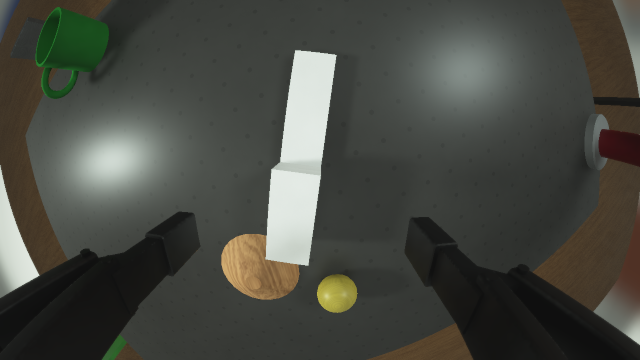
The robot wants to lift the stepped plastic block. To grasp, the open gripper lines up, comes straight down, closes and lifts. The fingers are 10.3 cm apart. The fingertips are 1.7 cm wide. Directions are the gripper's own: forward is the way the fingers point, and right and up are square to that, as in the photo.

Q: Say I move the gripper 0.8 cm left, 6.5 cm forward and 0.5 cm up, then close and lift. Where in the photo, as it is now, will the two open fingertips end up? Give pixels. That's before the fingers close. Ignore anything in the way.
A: [228, 188] and [366, 190]

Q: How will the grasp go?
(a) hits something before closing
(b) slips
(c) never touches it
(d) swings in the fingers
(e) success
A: e

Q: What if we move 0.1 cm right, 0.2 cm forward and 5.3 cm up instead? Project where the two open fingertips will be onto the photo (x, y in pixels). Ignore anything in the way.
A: [191, 123] and [416, 123]

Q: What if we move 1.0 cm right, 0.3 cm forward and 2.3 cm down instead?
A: [223, 268] and [414, 271]
